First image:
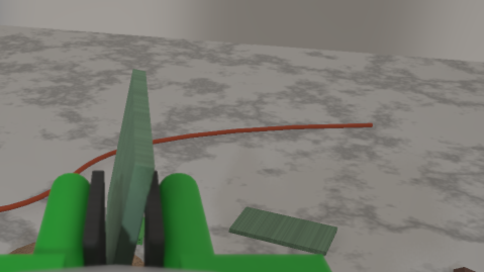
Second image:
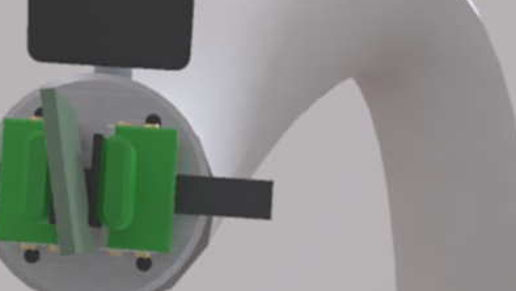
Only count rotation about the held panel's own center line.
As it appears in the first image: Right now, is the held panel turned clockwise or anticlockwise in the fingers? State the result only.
clockwise
